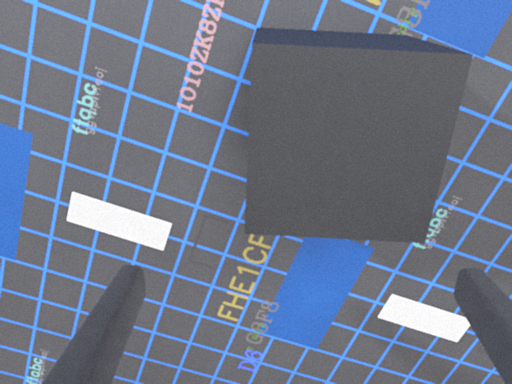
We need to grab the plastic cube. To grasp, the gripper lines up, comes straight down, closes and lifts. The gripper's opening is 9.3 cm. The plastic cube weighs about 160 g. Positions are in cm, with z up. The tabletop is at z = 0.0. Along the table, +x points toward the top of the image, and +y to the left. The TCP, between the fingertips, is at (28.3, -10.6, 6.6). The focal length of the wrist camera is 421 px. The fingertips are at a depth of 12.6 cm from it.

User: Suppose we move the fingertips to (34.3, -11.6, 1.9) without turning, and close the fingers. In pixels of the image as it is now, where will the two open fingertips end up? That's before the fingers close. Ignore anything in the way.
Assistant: (192, 54) and (467, 53)

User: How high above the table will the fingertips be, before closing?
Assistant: 1.9 cm

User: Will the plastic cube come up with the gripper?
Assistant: Yes
